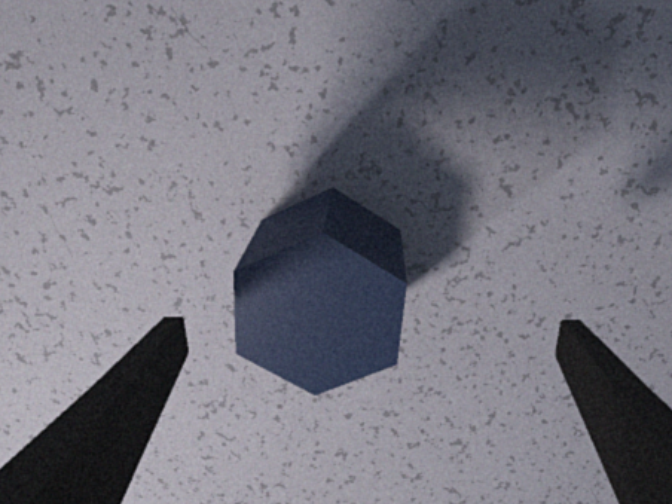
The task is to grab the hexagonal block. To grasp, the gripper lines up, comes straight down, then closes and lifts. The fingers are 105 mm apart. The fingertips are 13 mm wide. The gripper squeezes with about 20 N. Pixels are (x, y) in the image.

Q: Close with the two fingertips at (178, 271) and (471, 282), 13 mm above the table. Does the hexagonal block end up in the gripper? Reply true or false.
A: true
